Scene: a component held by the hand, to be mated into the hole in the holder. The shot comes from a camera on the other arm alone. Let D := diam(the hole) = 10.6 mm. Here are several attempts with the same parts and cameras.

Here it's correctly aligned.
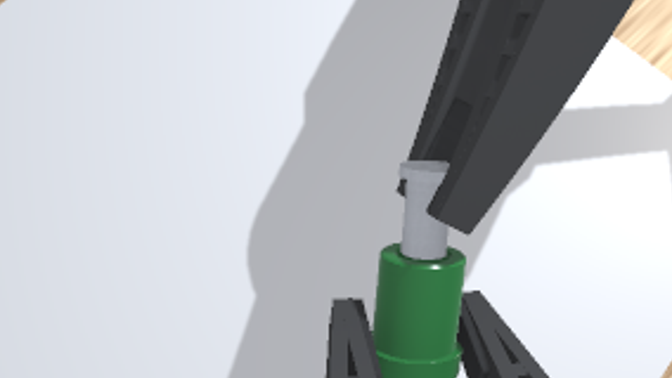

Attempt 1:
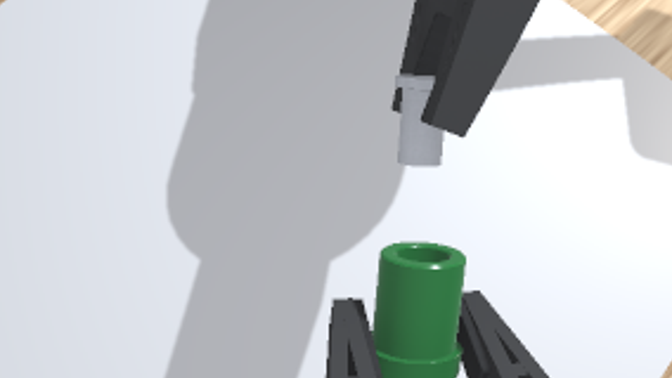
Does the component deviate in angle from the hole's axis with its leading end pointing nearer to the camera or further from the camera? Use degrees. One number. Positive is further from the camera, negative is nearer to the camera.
0

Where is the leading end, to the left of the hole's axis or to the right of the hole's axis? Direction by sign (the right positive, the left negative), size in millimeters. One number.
-2.3

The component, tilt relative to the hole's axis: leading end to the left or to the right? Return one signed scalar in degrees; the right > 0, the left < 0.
-1
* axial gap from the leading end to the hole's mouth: 16.1 mm

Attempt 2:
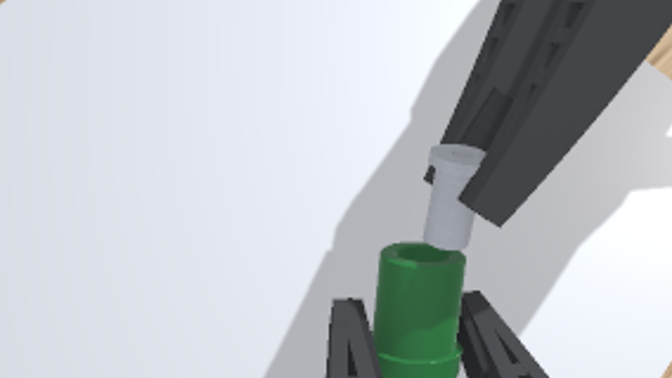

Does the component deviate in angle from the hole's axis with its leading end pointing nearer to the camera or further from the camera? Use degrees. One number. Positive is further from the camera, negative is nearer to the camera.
8

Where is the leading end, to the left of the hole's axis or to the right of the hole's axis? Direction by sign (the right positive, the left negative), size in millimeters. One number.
4.0

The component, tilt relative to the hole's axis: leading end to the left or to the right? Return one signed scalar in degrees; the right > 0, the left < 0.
-6
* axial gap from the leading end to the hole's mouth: 3.8 mm

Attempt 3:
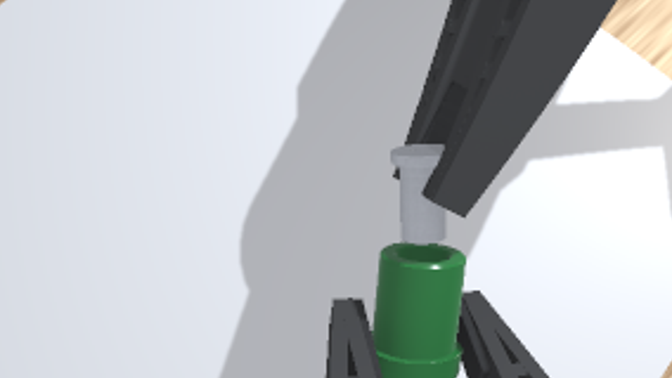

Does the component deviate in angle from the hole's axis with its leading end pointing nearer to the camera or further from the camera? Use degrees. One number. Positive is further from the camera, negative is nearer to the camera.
2

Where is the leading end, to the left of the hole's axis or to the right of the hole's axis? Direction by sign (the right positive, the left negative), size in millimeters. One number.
-0.2

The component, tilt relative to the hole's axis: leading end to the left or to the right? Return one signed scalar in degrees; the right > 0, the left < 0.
5
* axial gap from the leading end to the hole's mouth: 3.3 mm

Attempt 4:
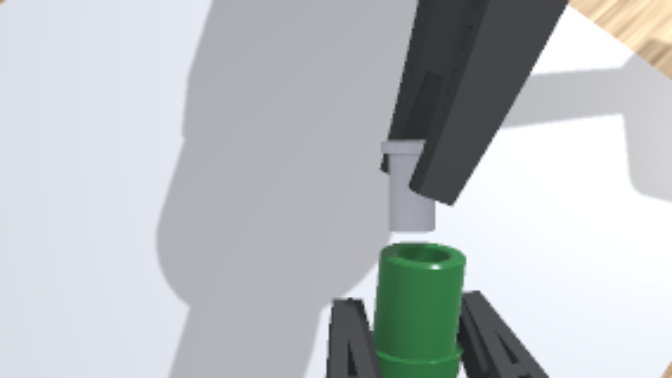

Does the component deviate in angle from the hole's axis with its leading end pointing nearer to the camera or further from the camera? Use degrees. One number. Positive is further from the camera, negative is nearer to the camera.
-6

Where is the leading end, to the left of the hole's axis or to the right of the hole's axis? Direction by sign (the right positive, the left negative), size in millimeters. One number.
-2.6

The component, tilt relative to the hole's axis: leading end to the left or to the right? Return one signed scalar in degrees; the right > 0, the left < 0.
4
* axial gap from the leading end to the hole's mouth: 4.3 mm

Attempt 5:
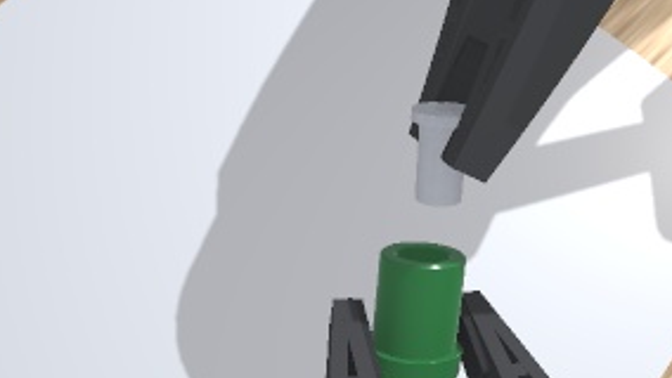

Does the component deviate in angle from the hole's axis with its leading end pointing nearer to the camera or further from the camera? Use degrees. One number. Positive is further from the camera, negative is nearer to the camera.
7

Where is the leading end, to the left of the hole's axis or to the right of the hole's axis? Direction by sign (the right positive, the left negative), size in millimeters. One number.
1.9

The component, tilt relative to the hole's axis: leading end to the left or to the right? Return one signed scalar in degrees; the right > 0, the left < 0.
0
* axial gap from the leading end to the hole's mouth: 11.6 mm

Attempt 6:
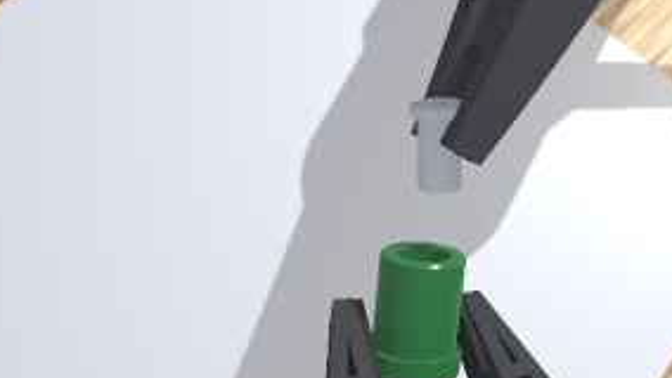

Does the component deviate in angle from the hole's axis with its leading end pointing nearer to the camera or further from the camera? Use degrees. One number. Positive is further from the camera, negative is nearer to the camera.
6

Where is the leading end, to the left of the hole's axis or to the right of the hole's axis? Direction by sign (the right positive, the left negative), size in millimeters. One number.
2.0

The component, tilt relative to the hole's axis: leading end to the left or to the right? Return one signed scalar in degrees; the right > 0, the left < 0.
4
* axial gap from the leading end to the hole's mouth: 11.2 mm

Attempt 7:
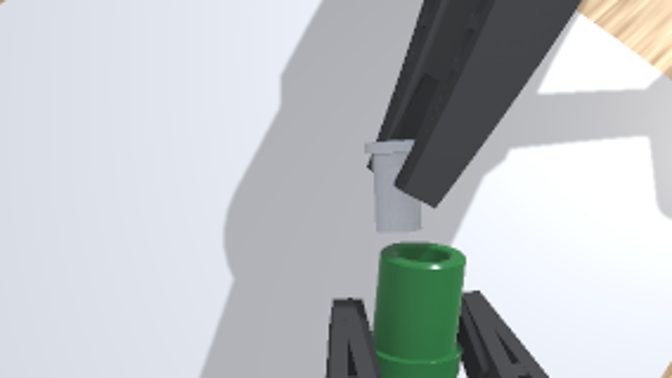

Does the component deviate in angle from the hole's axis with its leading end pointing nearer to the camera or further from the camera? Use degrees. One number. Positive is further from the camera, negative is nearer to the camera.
-7

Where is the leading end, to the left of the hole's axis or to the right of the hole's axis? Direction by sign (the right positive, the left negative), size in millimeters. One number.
-5.1

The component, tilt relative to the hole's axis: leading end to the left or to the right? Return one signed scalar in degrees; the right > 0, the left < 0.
7
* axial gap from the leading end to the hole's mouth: 4.4 mm
